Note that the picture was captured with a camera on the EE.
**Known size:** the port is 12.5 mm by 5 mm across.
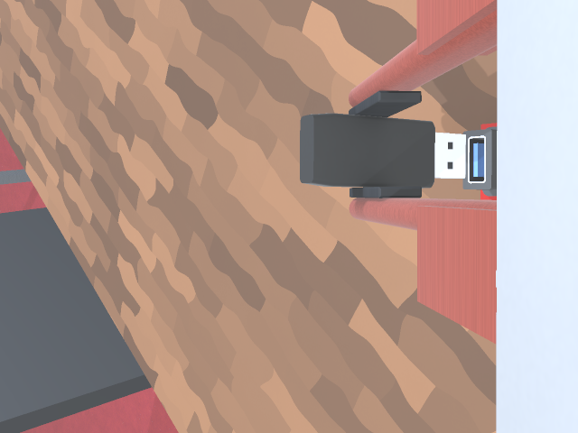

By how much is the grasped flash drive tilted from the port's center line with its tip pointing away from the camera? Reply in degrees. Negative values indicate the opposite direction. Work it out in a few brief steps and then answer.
Tip at (460, 156)
30 mm back along its center line: (370, 152)
If it were straight, that would be at (388, 152)
The difference has a component of 19.4 px further from the camera
At about 3.01 px/mm, that's 19.4 / 3.01 = 6.4 mm
Its rear end leans asin(6.4 / 30) = 12° that way, so its tip points nearer to the camera
Answer: -12

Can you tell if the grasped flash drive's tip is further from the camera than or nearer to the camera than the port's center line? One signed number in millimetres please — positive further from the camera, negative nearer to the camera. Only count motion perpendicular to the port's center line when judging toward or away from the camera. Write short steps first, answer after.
Tip at (460, 156), port at (476, 159)
Gap along the axis ≈ 8.9 mm
Pushed straight in, it lands at (478, 157)
Its miss has a component of 1.7 px nearer to the camera
Scale that way ≈ 3.05 px/mm
Offset = 1.7 / 3.05 = 0.6 mm
Answer: -0.6
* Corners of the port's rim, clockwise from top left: (469, 138), (484, 137), (484, 181), (469, 181)
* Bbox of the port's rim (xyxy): [469, 137, 484, 181]
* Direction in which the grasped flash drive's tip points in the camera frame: [0.88, -0.01, 0.47]
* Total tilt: 12°
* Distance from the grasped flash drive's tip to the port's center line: 0.8 mm
